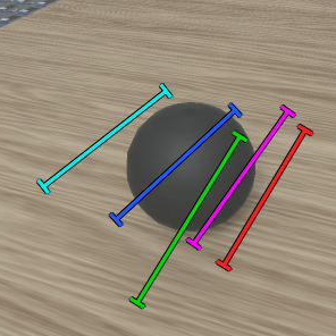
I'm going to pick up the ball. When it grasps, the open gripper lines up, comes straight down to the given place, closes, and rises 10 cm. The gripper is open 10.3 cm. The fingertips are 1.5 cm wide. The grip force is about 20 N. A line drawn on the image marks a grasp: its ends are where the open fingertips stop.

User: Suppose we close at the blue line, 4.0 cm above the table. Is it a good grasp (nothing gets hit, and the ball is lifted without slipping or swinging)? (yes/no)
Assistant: yes
